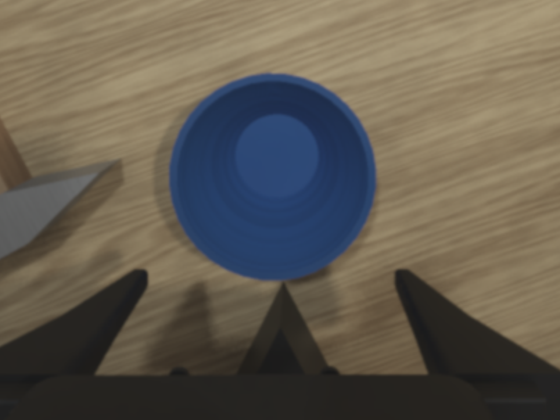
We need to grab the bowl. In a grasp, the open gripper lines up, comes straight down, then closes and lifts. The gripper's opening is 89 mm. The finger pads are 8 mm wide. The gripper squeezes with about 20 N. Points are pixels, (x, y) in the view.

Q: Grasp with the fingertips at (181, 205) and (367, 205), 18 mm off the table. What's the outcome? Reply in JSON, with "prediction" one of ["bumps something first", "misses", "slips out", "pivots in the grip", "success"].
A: {"prediction": "success"}
